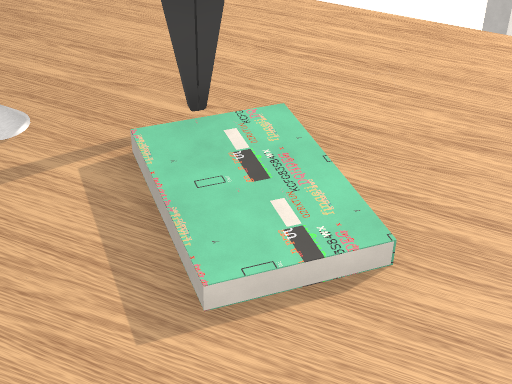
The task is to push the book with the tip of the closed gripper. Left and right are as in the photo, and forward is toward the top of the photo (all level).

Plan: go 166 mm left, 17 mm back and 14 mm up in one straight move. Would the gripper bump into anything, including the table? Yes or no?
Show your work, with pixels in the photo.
Path of the gripper's tip: (197, 108) to (9, 102)
Height above the table: 14 mm to 28 mm
Nothing is in the way.
Answer: No
